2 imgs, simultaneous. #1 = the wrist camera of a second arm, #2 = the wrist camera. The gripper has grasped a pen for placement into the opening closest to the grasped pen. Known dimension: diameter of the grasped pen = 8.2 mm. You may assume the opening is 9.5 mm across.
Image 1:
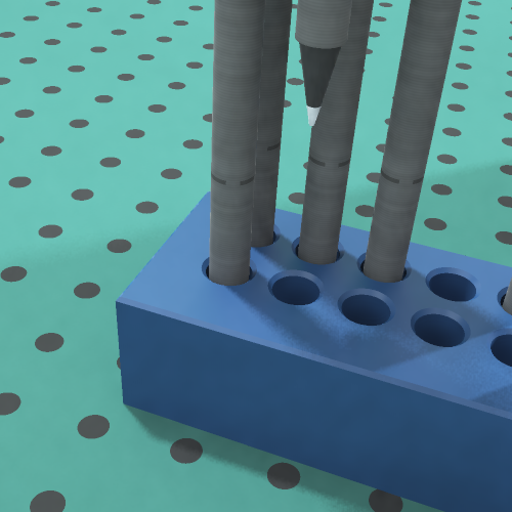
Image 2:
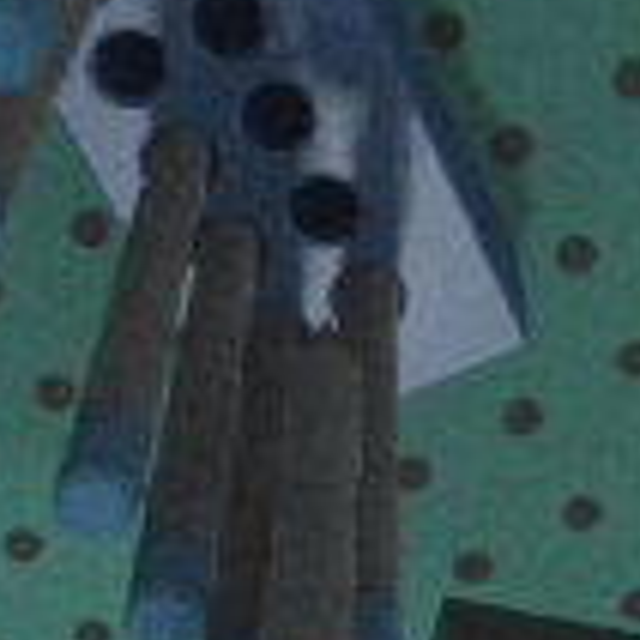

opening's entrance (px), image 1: (296, 287)
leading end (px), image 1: (311, 125)
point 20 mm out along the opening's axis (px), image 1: (305, 201)
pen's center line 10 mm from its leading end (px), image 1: (317, 67)
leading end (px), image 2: (327, 319)
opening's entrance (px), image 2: (323, 211)
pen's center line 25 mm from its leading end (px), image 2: (321, 417)
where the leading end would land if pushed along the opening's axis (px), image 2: (334, 206)
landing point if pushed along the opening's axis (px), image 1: (293, 291)
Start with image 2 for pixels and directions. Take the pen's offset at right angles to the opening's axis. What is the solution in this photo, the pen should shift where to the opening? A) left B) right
A
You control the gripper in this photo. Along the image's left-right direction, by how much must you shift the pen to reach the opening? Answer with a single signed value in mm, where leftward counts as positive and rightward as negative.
+1 mm
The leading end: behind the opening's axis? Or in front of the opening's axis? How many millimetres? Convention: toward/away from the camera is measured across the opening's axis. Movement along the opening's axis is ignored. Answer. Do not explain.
1 mm in front
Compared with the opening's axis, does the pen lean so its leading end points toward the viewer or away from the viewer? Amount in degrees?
0 degrees
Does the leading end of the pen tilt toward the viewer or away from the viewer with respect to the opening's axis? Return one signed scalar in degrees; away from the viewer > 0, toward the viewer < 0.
0
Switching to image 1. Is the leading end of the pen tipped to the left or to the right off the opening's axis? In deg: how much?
0 degrees
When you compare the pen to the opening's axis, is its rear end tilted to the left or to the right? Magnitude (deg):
0 degrees
